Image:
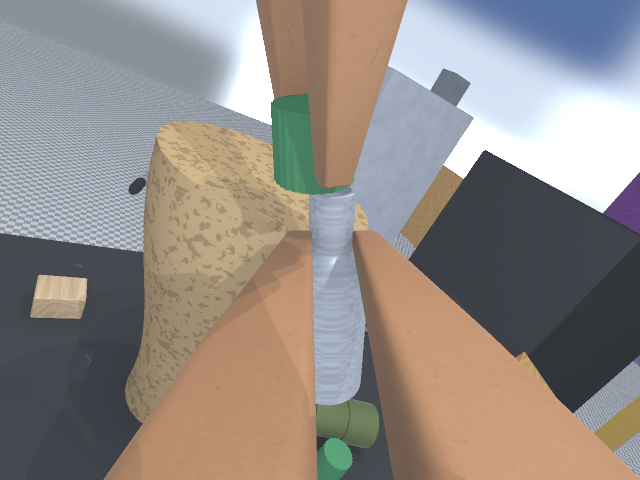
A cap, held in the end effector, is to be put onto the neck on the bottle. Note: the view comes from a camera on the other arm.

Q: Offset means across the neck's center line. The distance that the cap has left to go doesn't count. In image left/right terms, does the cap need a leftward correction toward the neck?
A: No

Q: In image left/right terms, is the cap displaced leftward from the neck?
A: Yes

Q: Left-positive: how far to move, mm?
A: -4.7 mm

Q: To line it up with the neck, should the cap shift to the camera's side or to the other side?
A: the other side

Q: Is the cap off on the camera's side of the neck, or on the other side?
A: the camera's side

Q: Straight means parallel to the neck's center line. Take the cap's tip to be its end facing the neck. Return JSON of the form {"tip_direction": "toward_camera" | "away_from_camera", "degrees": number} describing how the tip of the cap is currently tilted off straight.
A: {"tip_direction": "away_from_camera", "degrees": 6.8}
